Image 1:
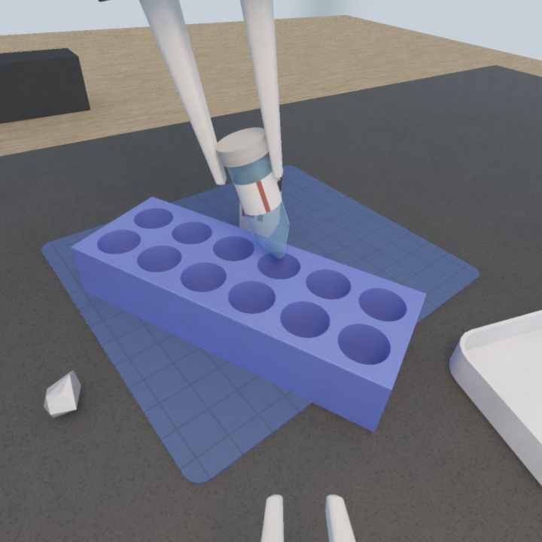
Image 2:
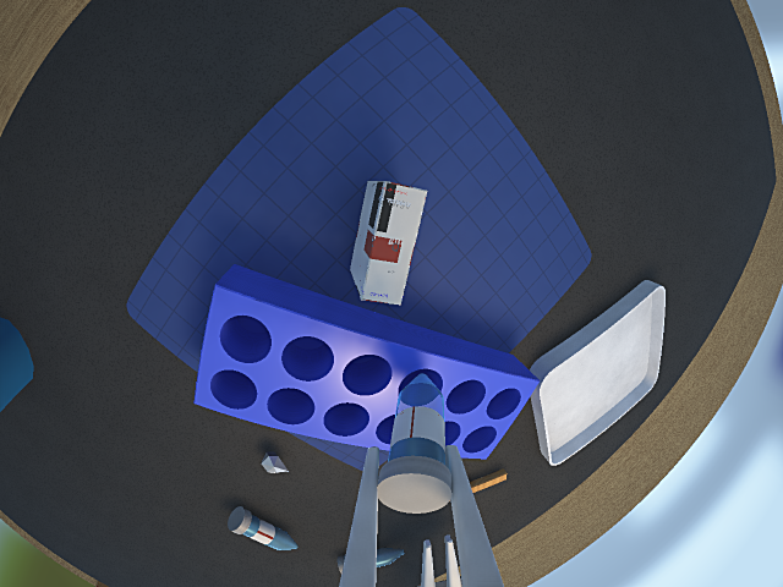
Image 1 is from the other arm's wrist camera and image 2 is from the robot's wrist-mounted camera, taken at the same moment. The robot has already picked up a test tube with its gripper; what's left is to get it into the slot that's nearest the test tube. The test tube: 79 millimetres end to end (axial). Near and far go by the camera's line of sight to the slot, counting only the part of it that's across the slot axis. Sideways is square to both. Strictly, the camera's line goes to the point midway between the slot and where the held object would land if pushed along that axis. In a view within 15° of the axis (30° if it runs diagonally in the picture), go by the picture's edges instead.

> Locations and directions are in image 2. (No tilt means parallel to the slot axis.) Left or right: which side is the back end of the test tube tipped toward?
Left
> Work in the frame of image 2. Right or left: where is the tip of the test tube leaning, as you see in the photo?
right
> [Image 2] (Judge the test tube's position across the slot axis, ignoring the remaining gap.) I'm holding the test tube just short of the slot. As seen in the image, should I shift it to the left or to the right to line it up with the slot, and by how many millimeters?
To the left, 4 mm
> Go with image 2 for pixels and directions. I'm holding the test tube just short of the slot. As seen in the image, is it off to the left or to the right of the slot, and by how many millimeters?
To the right, 4 mm
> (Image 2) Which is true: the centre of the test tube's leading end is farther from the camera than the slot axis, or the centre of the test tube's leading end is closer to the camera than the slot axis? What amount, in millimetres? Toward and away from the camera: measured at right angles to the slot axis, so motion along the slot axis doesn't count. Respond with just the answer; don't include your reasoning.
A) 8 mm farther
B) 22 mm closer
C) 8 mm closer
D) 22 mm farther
C
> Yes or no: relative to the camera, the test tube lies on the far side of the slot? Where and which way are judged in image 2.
No
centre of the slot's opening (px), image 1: (279, 265)
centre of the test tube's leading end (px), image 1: (280, 255)
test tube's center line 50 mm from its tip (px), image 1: (256, 187)
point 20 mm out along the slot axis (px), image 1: (281, 239)
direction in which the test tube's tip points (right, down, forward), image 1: [0.28, 0.75, 0.60]
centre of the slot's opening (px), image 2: (420, 388)
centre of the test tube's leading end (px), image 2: (422, 377)
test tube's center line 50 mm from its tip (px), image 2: (418, 442)
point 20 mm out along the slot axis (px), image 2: (431, 410)
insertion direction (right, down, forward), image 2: [-0.21, -0.31, 0.93]
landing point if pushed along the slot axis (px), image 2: (421, 376)
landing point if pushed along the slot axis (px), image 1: (279, 257)
